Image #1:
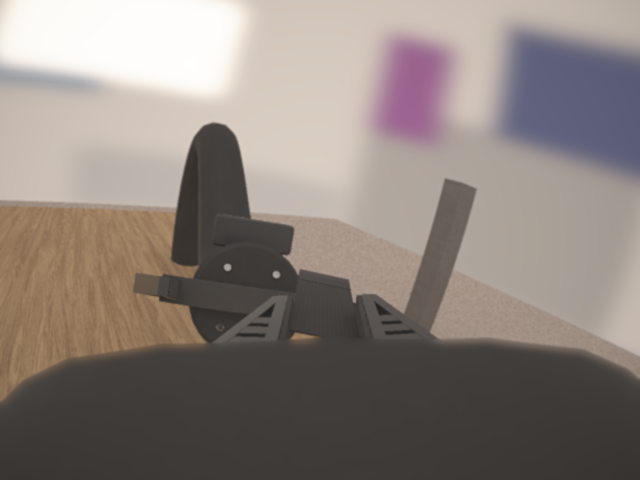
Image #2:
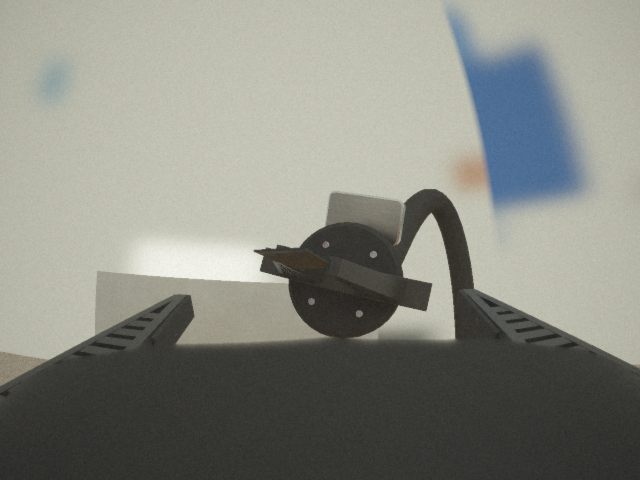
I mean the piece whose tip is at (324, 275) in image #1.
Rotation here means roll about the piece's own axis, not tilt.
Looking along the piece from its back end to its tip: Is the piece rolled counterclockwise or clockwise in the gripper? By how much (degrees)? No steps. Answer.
clockwise, 14°

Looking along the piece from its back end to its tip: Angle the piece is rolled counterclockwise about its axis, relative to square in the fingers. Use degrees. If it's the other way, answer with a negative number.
-14

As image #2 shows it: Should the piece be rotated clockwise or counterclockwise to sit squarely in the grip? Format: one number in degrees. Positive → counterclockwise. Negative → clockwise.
-14
